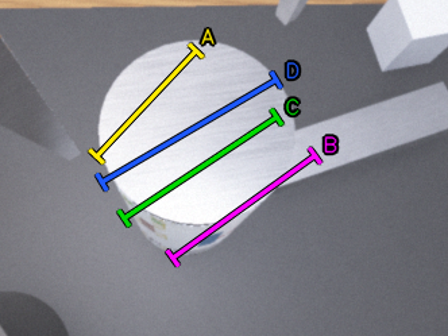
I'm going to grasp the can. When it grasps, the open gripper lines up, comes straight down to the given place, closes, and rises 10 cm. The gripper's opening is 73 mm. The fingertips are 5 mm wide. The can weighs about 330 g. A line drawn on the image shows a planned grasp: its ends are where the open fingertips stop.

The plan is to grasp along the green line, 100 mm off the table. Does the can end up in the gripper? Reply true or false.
true
